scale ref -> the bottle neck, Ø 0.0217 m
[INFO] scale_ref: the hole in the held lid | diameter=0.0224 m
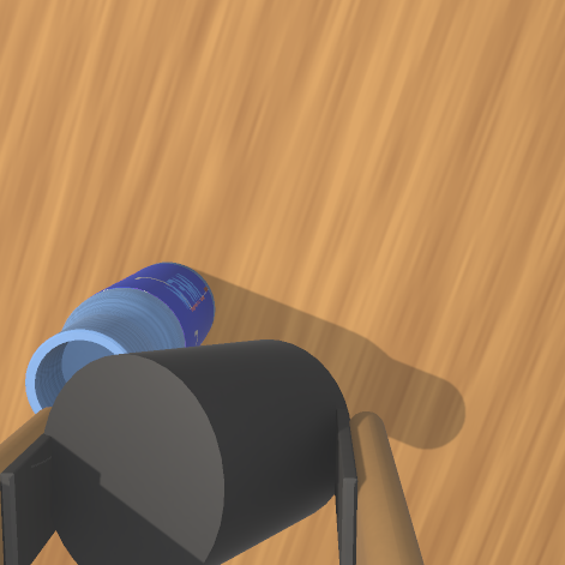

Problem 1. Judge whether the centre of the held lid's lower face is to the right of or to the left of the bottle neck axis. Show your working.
Leading end at [271, 429], bottle neck at [81, 386]
Gap along the axis ≈ 32.0 mm
Pushed straight on, it lands at [280, 372]
Its miss has a component of 199.4 px to the right
Scale that way ≈ 5.31 px/mm
Offset = 199.4 / 5.31 = 37.6 mm
Final answer: right

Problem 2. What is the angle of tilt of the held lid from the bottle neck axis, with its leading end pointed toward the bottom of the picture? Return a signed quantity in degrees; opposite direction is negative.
8

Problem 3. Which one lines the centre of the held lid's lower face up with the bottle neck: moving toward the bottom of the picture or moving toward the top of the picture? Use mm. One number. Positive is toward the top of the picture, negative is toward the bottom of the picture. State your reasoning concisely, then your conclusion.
Leading end at [271, 429], bottle neck at [81, 386]
Gap along the axis ≈ 32.0 mm
Pushed straight on, it lands at [280, 372]
Its miss has a component of 14.8 px toward the top of the picture
Scale that way ≈ 5.18 px/mm
Offset = 14.8 / 5.18 = 2.9 mm
Final answer: -2.9

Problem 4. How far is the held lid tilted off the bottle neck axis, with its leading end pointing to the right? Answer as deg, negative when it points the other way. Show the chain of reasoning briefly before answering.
Leading end at [271, 429]
30 mm back along its center line: [126, 474]
If it were straight, that would be at [254, 526]
The difference has a component of 132.9 px to the left
At about 9.36 px/mm, that's 132.9 / 9.36 = 14.2 mm
Its rear end leans asin(14.2 / 30) = 28° that way, so its leading end points to the right
Final answer: 28
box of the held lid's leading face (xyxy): [198, 339, 352, 521]
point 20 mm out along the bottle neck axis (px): [43, 420]
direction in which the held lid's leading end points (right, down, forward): [0.48, 0.02, 0.88]
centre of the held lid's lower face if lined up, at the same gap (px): [13, 447]
